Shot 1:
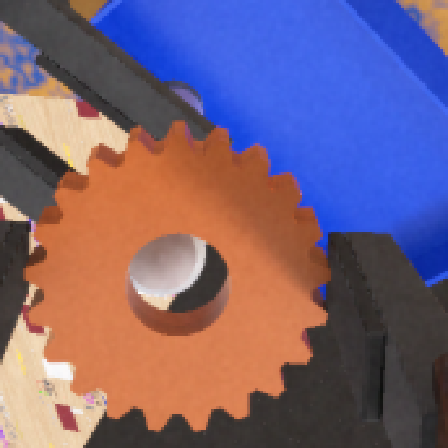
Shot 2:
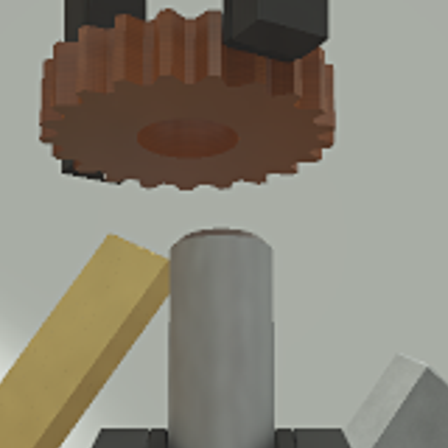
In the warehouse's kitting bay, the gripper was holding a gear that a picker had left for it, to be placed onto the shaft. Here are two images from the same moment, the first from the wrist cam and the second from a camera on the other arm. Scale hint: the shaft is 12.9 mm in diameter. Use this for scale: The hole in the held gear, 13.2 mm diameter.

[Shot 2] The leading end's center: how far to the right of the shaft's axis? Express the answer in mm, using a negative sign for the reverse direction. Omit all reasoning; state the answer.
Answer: -4.3
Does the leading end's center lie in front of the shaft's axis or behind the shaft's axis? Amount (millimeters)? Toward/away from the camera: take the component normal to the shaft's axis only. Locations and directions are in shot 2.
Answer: 0.6 mm behind
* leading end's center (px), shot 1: (178, 263)
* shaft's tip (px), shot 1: (160, 255)
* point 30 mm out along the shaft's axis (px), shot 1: (154, 333)
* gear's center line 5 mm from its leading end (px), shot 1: (178, 276)
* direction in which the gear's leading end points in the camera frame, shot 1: [-0.01, -0.11, 0.99]
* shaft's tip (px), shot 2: (221, 241)
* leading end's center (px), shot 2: (187, 138)
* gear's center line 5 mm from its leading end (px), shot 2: (188, 103)
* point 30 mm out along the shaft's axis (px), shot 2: (221, 27)
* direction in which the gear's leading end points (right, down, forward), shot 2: [0.00, 0.95, -0.32]
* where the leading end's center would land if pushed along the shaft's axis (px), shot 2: (186, 243)
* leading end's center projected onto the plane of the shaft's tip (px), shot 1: (179, 232)
